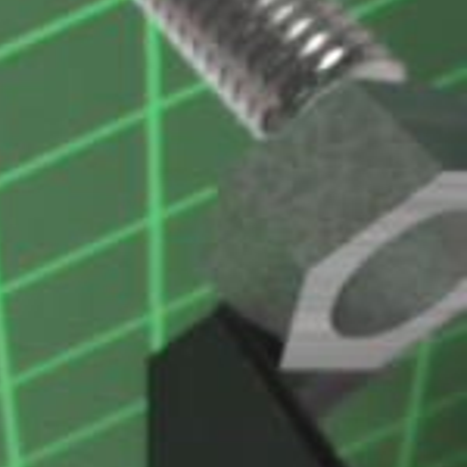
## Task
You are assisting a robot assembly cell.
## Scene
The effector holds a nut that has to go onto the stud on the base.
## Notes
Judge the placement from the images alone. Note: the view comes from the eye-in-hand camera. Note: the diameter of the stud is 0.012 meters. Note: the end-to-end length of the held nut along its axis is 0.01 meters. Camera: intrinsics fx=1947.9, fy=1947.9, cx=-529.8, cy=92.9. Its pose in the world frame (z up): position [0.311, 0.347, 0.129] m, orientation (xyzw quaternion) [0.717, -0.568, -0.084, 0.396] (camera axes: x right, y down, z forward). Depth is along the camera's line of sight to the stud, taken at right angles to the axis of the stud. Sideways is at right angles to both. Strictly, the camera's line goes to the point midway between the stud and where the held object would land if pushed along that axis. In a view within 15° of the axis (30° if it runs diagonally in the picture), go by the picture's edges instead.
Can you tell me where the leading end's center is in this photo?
(318, 178)

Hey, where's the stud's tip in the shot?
(342, 118)

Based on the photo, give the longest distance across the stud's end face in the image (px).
153

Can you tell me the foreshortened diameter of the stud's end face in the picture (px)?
71

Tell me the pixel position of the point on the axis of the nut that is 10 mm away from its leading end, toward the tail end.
(408, 273)

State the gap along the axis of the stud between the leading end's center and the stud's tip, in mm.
7.0

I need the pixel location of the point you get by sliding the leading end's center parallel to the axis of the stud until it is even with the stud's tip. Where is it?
(261, 114)

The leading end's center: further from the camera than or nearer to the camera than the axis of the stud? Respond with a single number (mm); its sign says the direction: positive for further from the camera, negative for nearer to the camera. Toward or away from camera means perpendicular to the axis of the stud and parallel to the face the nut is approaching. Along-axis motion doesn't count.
-8.1

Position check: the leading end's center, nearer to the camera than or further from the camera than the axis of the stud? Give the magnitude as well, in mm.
8.1 mm nearer

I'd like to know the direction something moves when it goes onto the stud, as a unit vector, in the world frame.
[0.00, 0.00, -1.00]

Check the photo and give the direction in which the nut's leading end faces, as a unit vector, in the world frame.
[-0.03, 0.00, -1.00]

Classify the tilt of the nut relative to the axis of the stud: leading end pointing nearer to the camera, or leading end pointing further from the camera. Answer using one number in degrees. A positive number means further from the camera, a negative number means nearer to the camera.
1

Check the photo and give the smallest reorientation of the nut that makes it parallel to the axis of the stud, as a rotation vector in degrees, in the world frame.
[0, -2, 0]

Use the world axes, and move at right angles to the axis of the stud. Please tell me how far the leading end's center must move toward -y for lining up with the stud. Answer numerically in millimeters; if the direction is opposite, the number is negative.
9.2
